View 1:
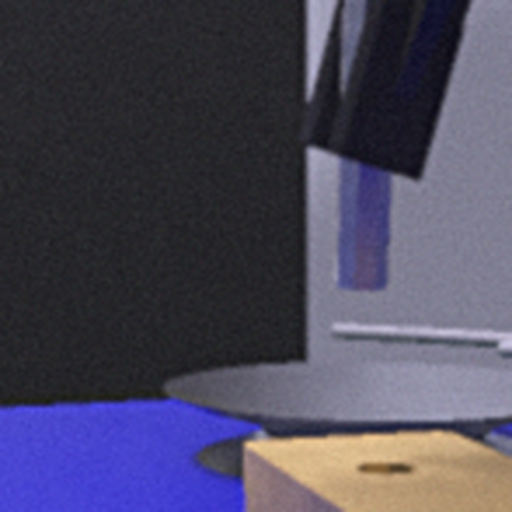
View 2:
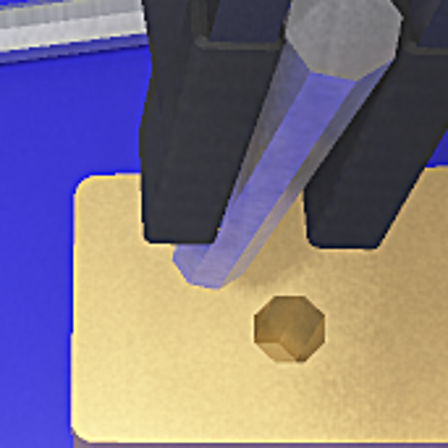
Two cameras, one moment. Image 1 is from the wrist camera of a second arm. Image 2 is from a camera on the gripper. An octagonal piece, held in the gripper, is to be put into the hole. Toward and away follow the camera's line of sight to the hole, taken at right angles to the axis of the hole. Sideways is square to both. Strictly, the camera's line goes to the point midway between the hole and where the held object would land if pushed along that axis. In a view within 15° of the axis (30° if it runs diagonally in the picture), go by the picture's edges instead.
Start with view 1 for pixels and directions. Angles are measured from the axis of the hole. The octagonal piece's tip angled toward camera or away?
away
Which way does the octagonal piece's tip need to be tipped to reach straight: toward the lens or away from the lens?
Toward the lens, by 6°.
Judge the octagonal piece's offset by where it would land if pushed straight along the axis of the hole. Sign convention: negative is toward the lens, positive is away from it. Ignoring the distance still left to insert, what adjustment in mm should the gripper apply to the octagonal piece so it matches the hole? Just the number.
-12.4
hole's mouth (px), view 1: (386, 468)
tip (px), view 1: (360, 286)
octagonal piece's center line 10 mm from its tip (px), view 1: (363, 223)
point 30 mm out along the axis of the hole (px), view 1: (389, 270)
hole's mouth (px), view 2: (289, 329)
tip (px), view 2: (210, 253)
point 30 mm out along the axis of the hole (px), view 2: (338, 240)
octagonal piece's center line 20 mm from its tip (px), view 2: (257, 172)
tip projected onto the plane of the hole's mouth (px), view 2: (189, 329)
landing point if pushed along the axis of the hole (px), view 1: (359, 453)
